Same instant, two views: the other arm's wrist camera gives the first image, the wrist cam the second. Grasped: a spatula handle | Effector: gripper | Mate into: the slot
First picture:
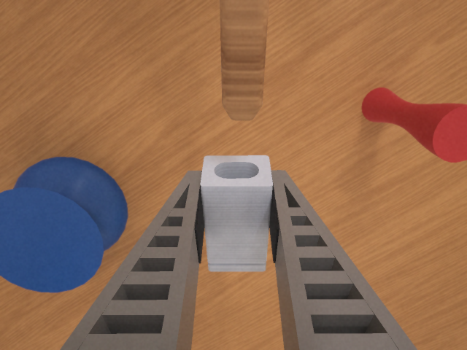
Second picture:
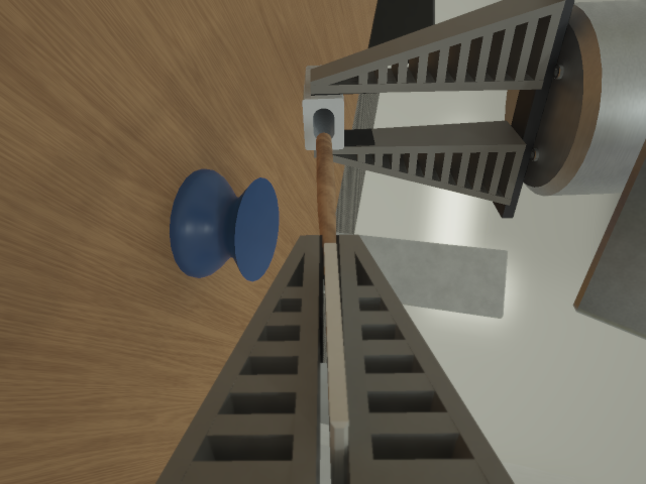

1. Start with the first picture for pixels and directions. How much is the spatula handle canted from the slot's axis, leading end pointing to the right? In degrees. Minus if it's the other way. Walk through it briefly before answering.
Leading end at [242, 117]
20 mm back along its center line: [243, 42]
If it were straight, that would be at [242, 42]
The difference has a component of 1.0 px to the right
At about 4.2 px/mm, that's 1.0 / 4.2 = 0.2 mm
Its rear end leans asin(0.2 / 20) = 1° that way, so its leading end points to the left
Final answer: -1

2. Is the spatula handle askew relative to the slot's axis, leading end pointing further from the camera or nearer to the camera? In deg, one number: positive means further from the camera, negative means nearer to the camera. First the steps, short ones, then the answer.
Leading end at [242, 117]
20 mm back along its center line: [243, 42]
If it were straight, that would be at [242, 42]
The difference has a component of 0.5 px nearer to the camera
At about 1.2 px/mm, that's 0.5 / 1.2 = 0.4 mm
Its rear end leans asin(0.4 / 20) = 1° that way, so its leading end points further from the camera
Final answer: 1
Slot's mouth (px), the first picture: [236, 169]
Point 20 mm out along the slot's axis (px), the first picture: [236, 111]
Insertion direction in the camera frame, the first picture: [0.01, 0.79, 0.61]
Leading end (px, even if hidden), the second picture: [323, 142]
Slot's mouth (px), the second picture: [323, 125]
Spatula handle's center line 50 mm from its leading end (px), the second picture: [327, 222]
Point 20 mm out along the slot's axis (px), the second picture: [323, 148]
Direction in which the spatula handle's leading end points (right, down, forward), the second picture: [-0.02, -0.61, 0.79]
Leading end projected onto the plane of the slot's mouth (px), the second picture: [323, 121]
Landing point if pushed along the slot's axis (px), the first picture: [241, 169]

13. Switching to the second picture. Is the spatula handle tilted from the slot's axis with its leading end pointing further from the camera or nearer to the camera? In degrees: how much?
Further, 1°

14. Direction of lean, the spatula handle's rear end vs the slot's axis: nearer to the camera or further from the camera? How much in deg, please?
Nearer, 1°
